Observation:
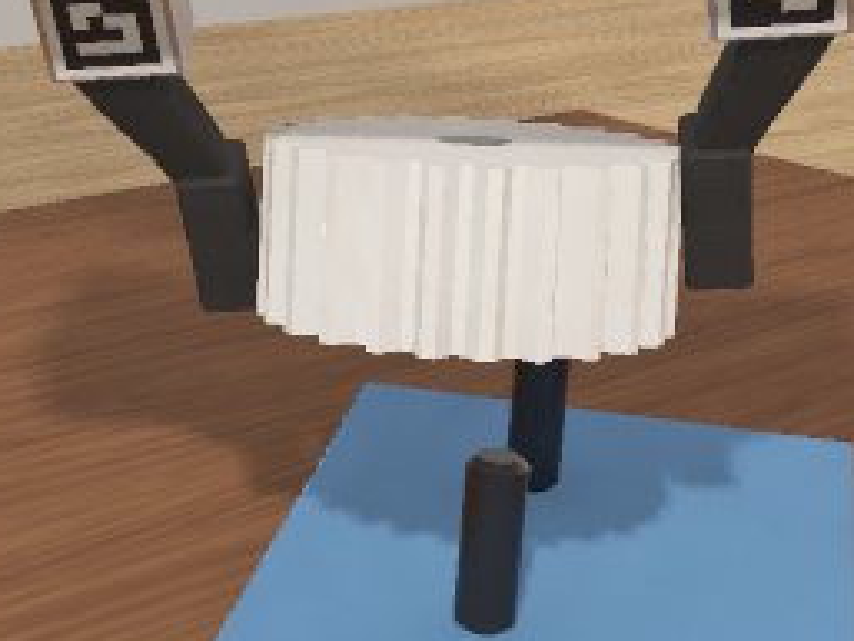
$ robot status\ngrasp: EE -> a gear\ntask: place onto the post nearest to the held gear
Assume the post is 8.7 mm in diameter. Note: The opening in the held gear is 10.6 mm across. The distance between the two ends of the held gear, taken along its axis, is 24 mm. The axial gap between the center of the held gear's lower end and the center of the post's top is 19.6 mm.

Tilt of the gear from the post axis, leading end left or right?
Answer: Right
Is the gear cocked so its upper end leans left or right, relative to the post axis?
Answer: Left
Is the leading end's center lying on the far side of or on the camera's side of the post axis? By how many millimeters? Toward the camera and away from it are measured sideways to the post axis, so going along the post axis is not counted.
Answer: Camera's side, 2.2 mm
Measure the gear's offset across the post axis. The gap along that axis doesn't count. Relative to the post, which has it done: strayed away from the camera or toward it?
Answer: toward
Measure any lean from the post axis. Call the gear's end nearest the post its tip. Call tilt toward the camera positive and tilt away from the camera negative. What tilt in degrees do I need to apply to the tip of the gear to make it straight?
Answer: -6°
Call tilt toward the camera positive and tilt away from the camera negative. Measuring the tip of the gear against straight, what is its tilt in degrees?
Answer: +6°
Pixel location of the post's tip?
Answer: (498, 455)
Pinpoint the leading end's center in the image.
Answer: (464, 318)
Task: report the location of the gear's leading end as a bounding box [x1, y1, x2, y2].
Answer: [279, 284, 651, 358]
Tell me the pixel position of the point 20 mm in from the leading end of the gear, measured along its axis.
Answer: (471, 169)
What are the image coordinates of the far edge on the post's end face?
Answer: (499, 447)
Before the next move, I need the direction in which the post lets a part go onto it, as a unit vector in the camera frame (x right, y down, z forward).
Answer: [-0.05, 0.96, 0.27]
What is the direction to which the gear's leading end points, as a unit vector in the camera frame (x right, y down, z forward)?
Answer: [-0.03, 0.99, 0.17]
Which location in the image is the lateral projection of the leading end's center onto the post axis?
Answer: (510, 317)
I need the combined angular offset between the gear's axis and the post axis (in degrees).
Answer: 6°
